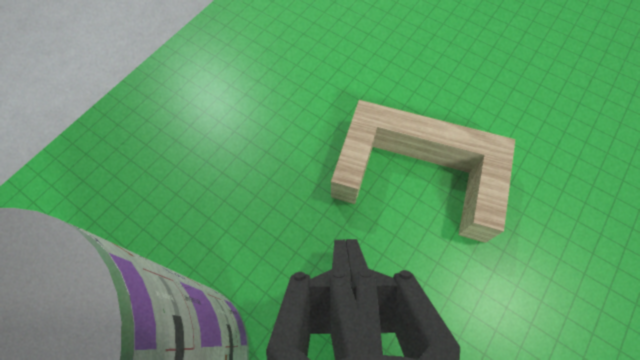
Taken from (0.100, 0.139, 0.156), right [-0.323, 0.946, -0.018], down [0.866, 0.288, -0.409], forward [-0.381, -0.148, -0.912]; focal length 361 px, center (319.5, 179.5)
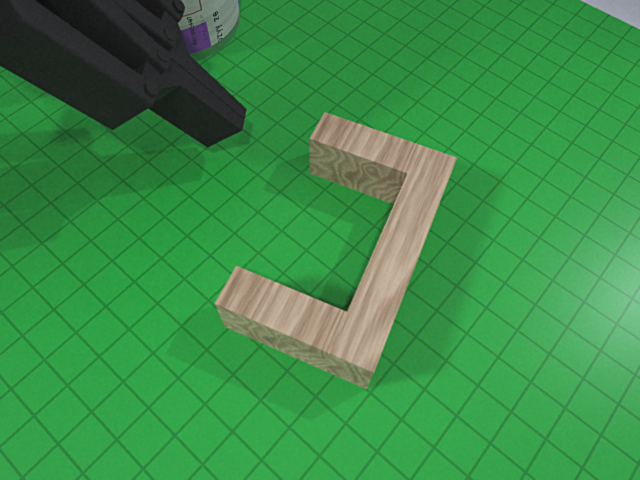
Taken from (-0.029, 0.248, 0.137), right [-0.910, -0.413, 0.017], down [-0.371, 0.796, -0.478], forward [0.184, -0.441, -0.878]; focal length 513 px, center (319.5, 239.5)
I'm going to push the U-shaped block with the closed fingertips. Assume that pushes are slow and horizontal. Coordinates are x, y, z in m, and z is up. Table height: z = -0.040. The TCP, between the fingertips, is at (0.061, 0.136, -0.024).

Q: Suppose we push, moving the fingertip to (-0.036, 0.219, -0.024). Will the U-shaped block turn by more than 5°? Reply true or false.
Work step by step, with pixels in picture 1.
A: The push goes from (345, 258) to (537, 143).
In picture 1, it goes mostly right.
The center of mass is at (422, 158). Projected to the push's height, it's at (424, 154).
The push's line passes below the center of mass.
Pushing right, below the center of mass, turns it counterclockwise.
Answer: true

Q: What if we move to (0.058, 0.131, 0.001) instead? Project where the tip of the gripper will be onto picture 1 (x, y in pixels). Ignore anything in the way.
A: (339, 236)

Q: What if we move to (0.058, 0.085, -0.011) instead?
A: (249, 213)
